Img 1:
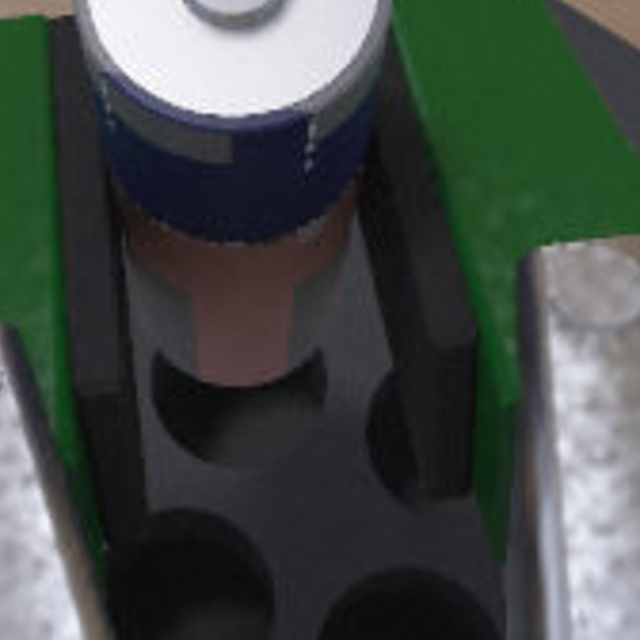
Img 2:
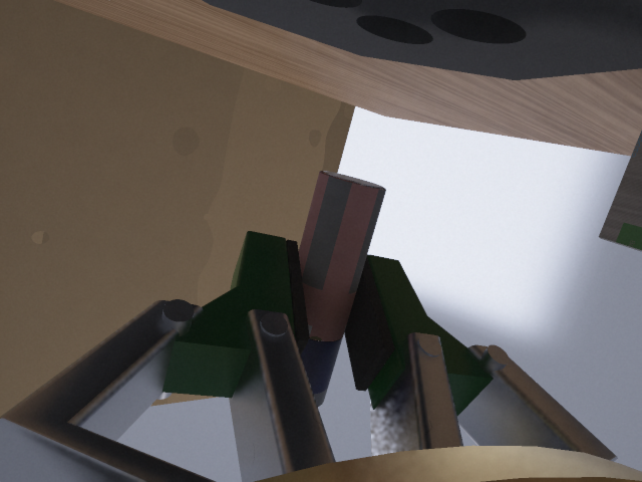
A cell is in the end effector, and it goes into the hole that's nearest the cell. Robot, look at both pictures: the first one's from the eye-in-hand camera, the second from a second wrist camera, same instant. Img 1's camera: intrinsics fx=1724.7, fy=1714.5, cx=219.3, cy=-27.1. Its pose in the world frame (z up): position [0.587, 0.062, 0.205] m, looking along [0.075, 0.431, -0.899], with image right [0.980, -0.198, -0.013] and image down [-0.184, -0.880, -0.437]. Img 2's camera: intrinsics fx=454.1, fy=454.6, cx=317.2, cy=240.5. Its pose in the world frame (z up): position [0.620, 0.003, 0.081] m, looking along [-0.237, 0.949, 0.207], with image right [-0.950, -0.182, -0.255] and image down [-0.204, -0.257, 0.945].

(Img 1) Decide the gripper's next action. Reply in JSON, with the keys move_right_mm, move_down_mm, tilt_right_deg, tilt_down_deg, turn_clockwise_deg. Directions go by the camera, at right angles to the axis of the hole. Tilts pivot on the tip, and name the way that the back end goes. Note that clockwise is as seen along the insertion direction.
{"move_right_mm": 0.0, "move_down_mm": -0.1, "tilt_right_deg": 0, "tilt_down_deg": 0, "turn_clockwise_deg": 0}
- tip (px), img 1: (237,286)
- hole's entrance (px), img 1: (238,378)
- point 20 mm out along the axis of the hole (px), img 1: (237,319)
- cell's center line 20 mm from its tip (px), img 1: (235,196)
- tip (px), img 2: (353,178)
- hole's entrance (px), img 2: (394,30)
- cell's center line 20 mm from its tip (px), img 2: (328,269)
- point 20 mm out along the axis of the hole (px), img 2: (365,133)
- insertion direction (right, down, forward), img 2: [0.25, -0.94, -0.21]
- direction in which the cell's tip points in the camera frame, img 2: [0.25, -0.94, -0.21]
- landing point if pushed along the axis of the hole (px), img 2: (394,30)
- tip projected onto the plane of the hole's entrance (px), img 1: (238,379)
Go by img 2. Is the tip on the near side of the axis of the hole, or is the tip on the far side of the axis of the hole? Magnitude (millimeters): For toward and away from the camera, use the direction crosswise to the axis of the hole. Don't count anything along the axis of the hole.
0.1 mm to the near side
